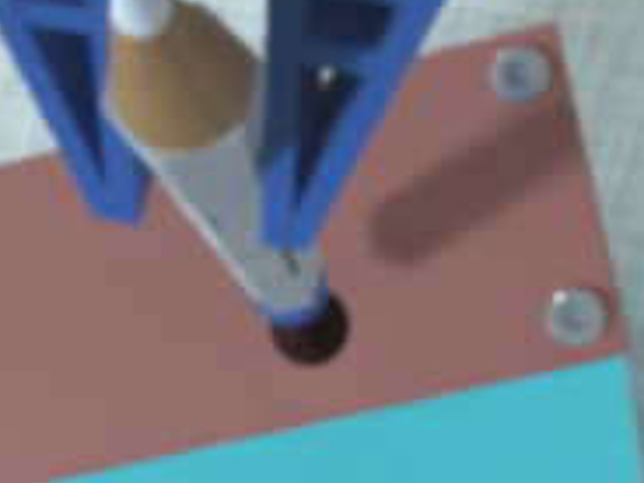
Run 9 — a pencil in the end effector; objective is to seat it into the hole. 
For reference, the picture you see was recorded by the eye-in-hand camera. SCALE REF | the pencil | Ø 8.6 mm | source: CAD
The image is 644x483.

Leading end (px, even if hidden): (290, 288)
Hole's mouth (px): (309, 326)
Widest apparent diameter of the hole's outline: 81 px
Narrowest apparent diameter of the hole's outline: 80 px
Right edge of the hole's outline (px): (350, 326)
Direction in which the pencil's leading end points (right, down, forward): [0.09, 0.04, 1.00]
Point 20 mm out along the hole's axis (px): (283, 321)
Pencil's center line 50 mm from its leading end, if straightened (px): (200, 262)
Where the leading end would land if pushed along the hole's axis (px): (305, 292)

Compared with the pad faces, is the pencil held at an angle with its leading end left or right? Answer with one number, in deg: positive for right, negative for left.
-1

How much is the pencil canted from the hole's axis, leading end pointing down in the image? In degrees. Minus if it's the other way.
3

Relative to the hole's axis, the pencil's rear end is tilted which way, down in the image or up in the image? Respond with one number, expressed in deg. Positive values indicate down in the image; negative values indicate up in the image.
-3

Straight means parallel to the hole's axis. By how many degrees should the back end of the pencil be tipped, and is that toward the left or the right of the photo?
6°, toward the left.

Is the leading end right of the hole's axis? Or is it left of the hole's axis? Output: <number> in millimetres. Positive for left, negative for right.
0.5

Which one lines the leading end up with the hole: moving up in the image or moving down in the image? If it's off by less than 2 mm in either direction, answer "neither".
Down

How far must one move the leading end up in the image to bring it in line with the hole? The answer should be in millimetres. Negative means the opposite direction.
-4.0
